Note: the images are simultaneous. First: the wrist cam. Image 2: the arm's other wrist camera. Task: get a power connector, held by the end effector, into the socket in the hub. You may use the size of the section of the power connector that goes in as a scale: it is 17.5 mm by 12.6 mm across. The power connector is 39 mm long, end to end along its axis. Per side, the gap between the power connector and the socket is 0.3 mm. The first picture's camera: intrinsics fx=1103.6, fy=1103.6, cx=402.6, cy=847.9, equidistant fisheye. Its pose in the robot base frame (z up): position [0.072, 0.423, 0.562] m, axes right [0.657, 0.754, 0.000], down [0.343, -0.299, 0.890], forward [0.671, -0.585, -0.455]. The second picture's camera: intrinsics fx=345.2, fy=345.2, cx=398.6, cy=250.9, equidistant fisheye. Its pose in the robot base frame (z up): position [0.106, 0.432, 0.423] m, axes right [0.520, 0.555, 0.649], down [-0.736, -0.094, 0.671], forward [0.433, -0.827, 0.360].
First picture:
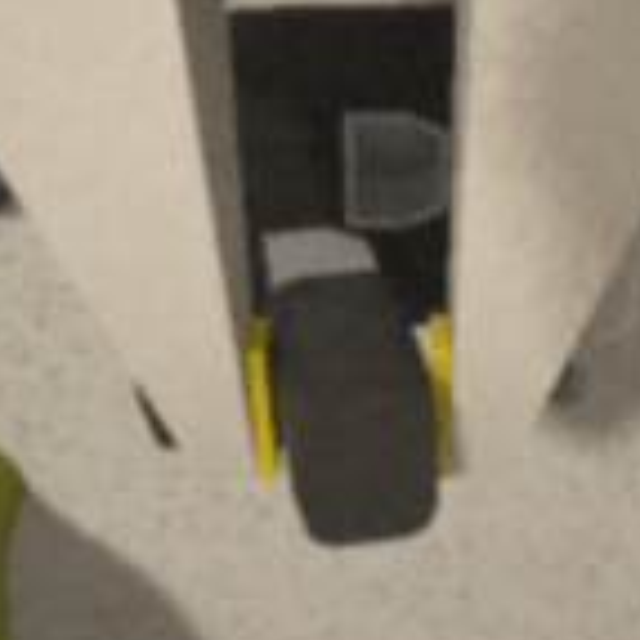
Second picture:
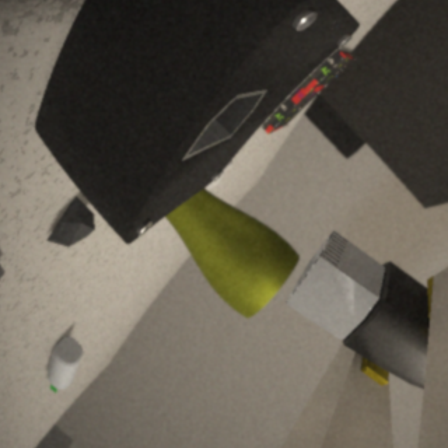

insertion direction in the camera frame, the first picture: [0.00, -0.89, 0.46]
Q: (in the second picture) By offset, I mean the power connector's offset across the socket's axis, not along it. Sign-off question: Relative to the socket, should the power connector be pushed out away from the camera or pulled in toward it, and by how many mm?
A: In toward the camera, 4.9 mm
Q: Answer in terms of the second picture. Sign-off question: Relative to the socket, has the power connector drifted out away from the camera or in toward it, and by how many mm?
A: Out away from the camera, 4.9 mm
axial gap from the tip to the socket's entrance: 32.9 mm
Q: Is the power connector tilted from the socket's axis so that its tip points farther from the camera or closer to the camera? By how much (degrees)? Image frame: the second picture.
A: 8° farther
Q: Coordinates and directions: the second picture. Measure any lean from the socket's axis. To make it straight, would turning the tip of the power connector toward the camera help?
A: Yes
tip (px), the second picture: (311, 262)
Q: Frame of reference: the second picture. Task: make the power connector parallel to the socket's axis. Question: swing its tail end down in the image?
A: yes
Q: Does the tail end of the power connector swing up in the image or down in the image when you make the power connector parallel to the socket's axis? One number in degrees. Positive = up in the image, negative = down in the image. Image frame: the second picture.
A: -8
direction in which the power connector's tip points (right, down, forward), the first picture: [-0.19, -0.85, 0.49]
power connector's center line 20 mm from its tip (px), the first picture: (341, 370)
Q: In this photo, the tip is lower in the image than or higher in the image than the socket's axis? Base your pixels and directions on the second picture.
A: lower
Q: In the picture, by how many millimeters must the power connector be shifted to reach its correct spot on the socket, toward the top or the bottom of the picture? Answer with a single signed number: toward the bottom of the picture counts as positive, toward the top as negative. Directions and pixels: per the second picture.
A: -8.6 mm
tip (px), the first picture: (319, 286)
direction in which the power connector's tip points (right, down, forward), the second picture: [-0.78, -0.58, -0.25]
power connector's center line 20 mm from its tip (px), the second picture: (384, 312)
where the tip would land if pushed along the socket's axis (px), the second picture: (203, 155)
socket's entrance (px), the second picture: (229, 120)
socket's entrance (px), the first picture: (397, 171)
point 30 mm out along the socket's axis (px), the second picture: (333, 225)
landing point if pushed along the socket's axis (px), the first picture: (331, 171)
